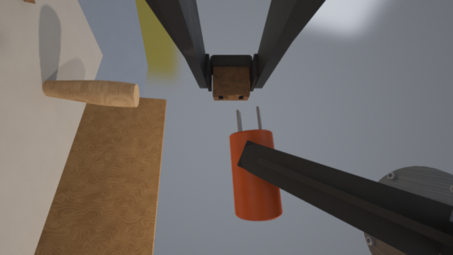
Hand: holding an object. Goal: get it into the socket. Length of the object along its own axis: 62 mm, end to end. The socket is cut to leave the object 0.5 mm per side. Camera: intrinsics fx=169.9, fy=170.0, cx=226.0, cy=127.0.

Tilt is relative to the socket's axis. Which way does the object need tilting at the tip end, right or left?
Right
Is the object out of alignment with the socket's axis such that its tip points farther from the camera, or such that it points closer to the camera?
Farther
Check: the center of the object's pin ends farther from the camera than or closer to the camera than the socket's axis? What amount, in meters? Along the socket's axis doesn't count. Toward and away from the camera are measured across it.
Unclear from this view: somewhere between 0.0010 m closer and 0.0090 m farther. A closer look or another angle would help.
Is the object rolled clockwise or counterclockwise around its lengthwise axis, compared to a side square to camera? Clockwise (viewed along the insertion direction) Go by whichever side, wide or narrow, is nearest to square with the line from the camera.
Counterclockwise
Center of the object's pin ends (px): (248, 109)
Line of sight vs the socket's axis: 74°
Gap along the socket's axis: 0.0068 m
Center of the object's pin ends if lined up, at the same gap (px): (231, 108)
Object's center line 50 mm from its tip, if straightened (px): (249, 190)
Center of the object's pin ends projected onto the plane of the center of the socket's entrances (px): (247, 98)
